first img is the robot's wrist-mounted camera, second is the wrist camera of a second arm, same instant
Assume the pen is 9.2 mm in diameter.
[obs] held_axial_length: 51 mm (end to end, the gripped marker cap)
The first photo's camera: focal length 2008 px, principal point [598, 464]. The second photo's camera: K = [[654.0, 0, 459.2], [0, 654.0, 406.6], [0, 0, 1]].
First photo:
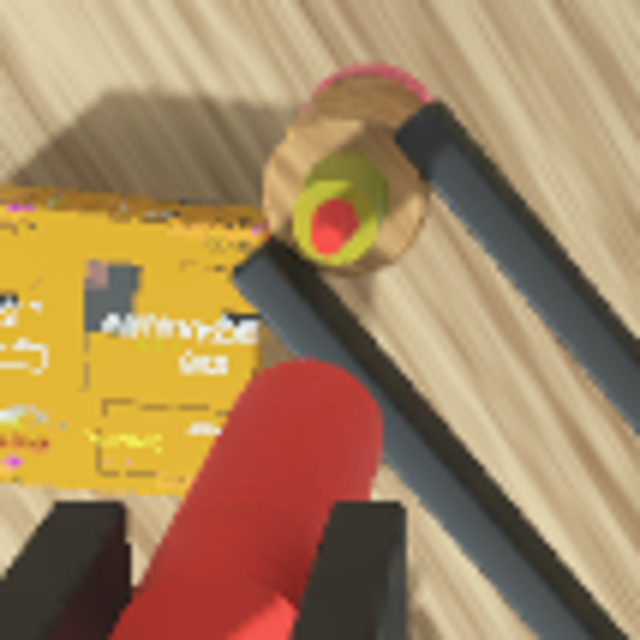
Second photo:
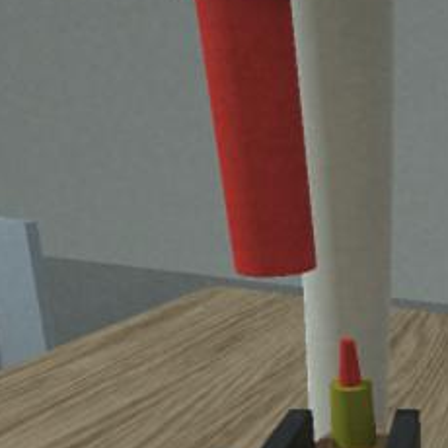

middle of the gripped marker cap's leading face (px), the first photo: [306, 433]
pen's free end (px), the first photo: [326, 241]
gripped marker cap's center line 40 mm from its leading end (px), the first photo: [239, 605]
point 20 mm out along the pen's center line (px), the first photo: [305, 290]
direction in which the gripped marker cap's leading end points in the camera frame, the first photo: [-0.02, -0.31, 0.95]
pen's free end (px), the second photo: [347, 340]
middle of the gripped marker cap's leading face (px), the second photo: [276, 269]
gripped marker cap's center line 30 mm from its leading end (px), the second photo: [252, 72]
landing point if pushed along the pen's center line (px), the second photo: [286, 357]
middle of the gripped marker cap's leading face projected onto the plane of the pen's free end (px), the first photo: [323, 384]

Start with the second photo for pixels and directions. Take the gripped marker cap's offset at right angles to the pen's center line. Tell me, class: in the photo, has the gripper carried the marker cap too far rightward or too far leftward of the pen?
It has carried it too far leftward.

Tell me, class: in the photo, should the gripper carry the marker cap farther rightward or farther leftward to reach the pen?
It should carry it farther rightward.

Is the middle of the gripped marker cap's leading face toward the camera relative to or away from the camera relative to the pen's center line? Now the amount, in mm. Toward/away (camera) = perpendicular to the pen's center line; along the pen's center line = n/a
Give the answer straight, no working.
toward, 7.8 mm

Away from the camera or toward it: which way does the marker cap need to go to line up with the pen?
away
